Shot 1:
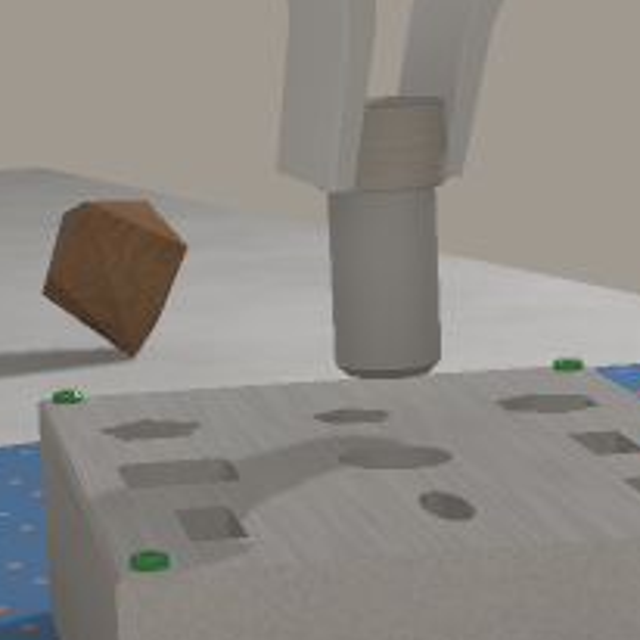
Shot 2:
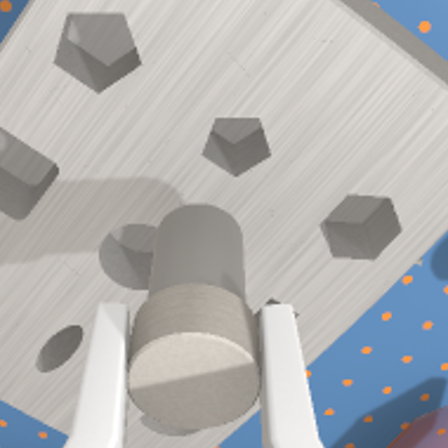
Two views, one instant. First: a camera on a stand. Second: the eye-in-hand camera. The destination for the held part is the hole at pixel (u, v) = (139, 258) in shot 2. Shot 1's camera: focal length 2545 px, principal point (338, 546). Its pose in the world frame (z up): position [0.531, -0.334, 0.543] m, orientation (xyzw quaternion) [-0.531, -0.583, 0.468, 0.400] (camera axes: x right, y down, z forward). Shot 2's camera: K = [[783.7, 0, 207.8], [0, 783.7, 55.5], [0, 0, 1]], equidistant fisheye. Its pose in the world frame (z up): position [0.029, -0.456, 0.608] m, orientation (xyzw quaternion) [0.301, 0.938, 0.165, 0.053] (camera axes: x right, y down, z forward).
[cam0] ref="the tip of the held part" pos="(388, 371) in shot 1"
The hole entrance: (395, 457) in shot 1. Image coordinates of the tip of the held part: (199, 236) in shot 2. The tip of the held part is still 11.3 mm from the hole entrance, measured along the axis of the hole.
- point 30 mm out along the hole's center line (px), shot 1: (391, 283)
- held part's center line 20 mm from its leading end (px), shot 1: (384, 259)
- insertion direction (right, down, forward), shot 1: [0.03, 0.97, 0.24]
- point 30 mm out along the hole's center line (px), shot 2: (129, 338)
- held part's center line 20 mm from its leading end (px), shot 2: (197, 290)
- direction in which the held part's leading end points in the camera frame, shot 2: [0.01, -0.33, 0.94]
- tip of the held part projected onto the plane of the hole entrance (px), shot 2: (199, 209)
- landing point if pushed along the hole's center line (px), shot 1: (390, 434)

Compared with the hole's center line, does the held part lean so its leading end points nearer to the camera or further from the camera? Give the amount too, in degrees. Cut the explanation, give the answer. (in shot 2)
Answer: 0°

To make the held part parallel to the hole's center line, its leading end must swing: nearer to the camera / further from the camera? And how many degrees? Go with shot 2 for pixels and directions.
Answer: 0°

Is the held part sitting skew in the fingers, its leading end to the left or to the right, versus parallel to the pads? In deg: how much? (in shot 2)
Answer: 1° right

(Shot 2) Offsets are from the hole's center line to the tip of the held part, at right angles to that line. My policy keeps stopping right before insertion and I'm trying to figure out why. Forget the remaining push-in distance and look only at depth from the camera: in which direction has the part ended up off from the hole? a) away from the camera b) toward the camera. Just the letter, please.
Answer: b

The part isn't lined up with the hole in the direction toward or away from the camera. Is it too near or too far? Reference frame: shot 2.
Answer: Too near
